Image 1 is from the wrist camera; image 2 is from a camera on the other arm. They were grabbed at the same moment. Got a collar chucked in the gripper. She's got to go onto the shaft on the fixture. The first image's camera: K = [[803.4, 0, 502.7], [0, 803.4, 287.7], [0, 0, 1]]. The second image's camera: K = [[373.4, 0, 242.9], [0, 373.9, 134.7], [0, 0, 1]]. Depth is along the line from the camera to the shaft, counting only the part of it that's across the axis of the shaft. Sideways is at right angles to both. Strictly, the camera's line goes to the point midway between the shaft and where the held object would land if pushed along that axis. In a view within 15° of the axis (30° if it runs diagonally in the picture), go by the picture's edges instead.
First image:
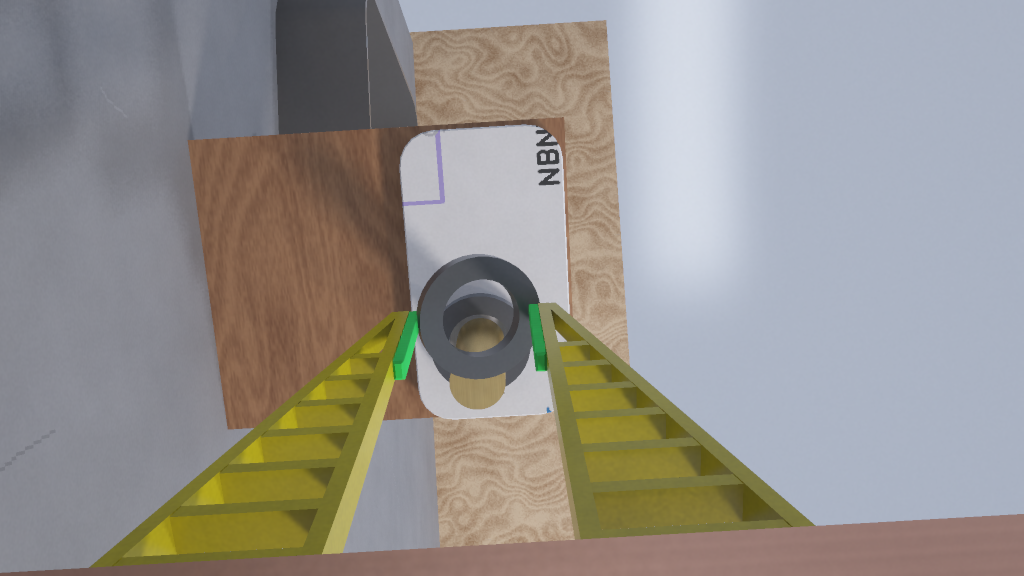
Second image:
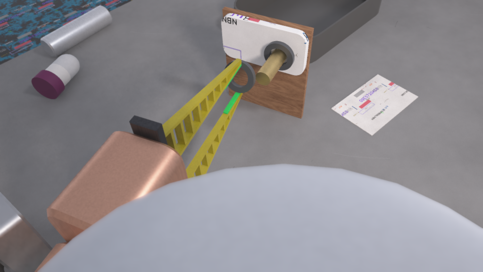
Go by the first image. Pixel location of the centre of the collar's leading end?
(476, 314)
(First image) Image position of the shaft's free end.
(477, 383)
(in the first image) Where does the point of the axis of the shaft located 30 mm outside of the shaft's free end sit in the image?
(473, 428)
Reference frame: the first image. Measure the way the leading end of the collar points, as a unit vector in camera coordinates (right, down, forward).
[-0.29, -0.18, 0.94]
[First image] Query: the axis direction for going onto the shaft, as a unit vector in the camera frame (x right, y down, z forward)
[-0.01, -0.21, 0.98]
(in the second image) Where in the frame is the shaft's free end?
(262, 78)
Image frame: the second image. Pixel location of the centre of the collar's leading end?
(240, 75)
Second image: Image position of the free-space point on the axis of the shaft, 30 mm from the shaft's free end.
(247, 100)
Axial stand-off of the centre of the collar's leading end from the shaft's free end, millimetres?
5.1 mm
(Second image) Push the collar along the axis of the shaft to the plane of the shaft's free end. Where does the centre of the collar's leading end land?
(243, 72)
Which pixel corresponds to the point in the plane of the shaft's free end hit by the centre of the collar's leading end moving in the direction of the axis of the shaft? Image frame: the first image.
(477, 309)
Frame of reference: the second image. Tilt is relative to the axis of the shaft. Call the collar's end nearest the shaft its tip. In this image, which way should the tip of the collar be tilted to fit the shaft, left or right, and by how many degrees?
Left, 8 degrees
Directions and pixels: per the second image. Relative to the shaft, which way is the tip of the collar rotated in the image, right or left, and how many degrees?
Right, 8 degrees
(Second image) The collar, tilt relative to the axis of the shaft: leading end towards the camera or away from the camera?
away
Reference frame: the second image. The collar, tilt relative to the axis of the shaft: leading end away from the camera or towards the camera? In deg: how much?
away, 14 degrees
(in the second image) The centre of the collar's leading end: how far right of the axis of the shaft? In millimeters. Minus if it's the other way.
-17.0
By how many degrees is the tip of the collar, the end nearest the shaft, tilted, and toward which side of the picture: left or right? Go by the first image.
16° to the left
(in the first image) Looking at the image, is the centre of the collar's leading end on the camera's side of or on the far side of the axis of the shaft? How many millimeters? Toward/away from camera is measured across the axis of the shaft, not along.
camera's side, 18.7 mm
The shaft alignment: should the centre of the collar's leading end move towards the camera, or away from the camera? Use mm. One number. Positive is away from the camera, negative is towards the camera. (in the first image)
18.7
